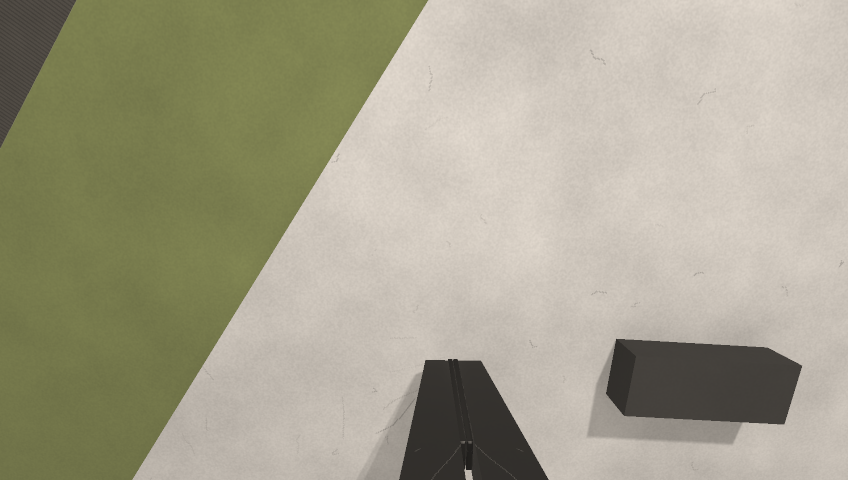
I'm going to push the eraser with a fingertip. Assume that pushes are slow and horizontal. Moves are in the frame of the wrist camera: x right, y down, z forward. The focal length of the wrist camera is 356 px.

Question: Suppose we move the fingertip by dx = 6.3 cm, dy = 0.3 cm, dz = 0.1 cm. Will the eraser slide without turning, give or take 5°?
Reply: Yes

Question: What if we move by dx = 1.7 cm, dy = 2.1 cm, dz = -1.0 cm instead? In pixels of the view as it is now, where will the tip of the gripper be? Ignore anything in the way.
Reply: (515, 453)
